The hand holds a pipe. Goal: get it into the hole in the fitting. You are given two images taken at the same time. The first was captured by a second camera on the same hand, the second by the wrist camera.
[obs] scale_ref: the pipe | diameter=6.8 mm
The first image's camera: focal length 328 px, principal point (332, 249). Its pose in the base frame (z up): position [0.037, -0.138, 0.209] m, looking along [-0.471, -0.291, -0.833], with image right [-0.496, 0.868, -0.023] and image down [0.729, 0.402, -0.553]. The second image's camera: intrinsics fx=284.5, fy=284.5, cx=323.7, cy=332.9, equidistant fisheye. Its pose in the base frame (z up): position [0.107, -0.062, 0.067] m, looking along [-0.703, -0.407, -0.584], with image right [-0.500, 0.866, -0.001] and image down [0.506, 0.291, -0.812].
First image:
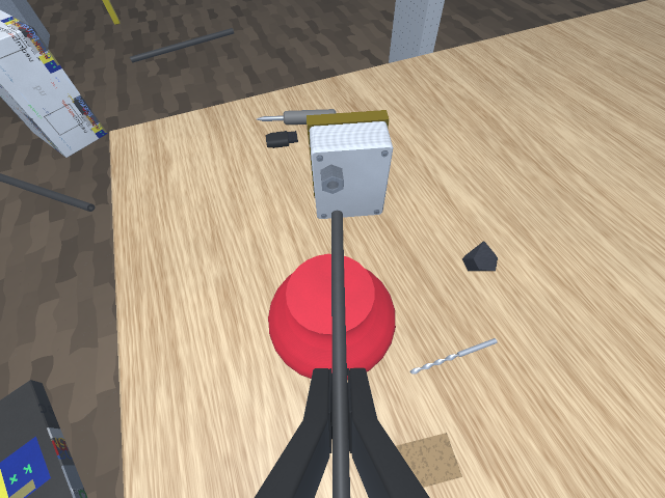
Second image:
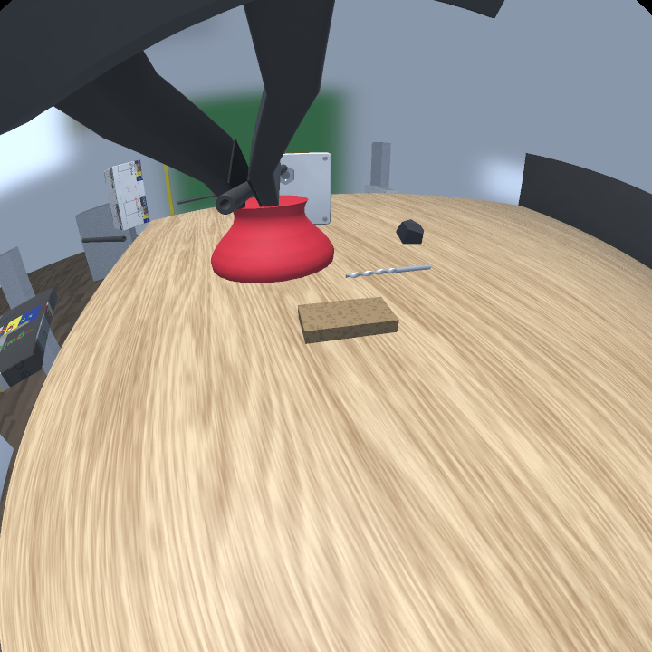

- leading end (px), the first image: (336, 213)
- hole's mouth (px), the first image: (332, 185)
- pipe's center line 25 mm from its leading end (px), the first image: (337, 249)
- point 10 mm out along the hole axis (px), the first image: (334, 196)
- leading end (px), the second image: (283, 168)
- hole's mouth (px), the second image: (285, 175)
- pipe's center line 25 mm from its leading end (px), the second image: (278, 171)
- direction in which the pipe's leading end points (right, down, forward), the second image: [0.00, -0.61, 0.79]
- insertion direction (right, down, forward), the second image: [-0.08, -0.58, 0.81]
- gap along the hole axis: 30.9 mm
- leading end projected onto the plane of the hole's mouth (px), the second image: (285, 167)
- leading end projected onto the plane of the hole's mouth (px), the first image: (332, 177)

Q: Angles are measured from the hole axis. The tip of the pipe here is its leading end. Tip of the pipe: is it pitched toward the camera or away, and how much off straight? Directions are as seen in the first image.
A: Toward, 1.6°

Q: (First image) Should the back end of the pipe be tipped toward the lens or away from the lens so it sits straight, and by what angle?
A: Toward the lens, 1.6°

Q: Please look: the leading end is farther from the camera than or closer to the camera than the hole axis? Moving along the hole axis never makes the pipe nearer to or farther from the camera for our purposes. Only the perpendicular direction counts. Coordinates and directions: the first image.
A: closer

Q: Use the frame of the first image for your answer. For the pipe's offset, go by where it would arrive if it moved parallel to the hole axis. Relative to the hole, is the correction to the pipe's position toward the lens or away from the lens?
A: Away from the lens

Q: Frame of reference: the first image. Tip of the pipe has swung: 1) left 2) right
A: 2

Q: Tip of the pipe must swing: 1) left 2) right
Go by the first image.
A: 1
